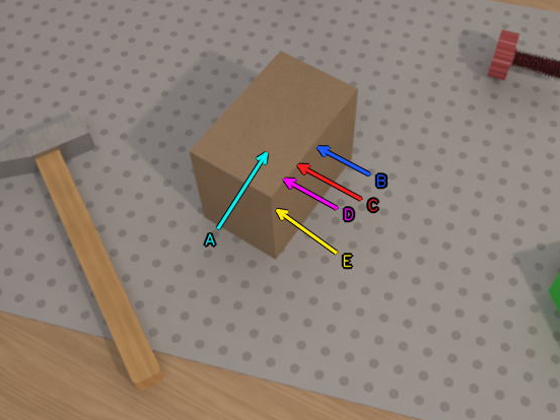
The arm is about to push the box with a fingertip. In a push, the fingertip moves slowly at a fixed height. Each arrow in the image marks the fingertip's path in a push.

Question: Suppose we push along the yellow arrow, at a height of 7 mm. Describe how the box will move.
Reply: It slides, and turns clockwise by about 15° (seen from above).
